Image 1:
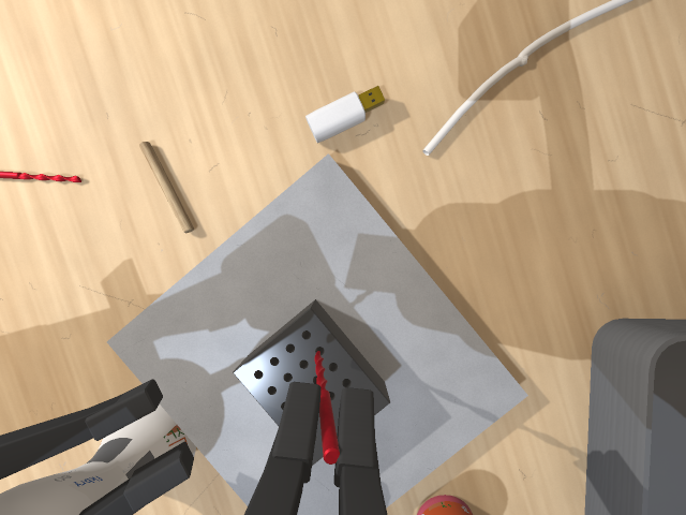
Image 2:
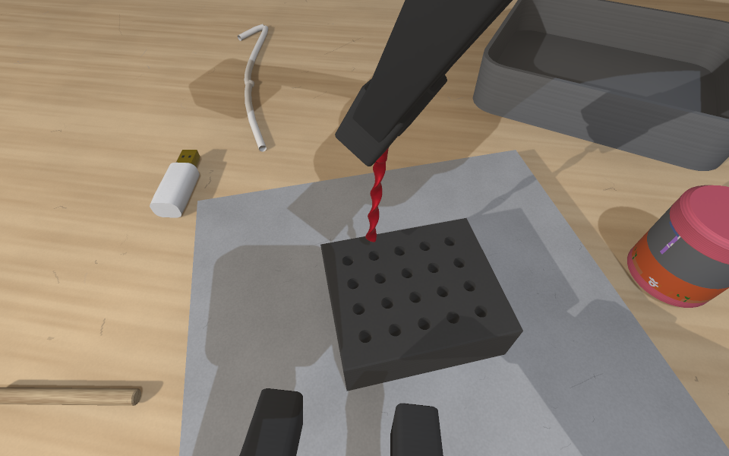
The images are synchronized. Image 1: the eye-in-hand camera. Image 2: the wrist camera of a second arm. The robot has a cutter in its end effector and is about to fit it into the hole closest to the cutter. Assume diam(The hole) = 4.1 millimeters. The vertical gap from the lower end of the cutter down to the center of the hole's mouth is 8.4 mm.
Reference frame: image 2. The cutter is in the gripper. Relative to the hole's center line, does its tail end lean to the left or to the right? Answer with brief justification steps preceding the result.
Leading end at (370,239)
30 mm back along its center line: (379,165)
If it were straight, that would be at (370,174)
The difference has a component of 8.6 px to the right
At about 3.6 px/mm, that's 8.6 / 3.6 = 2.4 mm
Its tail end leans asin(2.4 / 30) = 5° that way, so its leading end points to the left
Final answer: Right
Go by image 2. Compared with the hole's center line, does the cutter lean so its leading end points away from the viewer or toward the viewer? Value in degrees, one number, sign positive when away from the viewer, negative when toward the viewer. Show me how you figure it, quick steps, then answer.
If it were straight, the cutter would be seen about 37° from end-on
It's seen about 44° from end-on
Its tail end leans 44 - 37 = 7° away from the viewer, so its leading end points toward the viewer
Final answer: -7
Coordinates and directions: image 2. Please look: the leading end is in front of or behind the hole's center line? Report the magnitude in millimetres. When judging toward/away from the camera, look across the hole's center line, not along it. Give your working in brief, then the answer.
Image 2: leading end at (370,239), hole at (374,255)
Image 1: leading end at (318,354), hole at (319,351)
Let g be the gap along the axis, d the offset away from image 2's camera, and s the offset to the right in image 2
s ≈ -1.2 mm
In image 2 it looks 5.4 mm out along the axis: 0.56 g + 0.83 d + 0.01 s = 5.4
In image 1 it looks 1.5 mm out along the axis: 0.35 g - 0.61 d + 0.71 s = 1.5
Solving: g = 8.3 mm, d = 0.9 mm
Final answer: Behind, 0.9 mm
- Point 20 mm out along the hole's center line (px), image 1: (314,370)
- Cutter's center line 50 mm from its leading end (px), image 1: (328,433)
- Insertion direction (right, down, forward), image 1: [0.01, -0.03, 1.00]
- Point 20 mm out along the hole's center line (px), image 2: (374,219)
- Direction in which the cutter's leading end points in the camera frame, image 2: [-0.07, 0.71, 0.70]
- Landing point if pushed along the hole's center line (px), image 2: (370,253)
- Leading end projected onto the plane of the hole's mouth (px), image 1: (320,347)
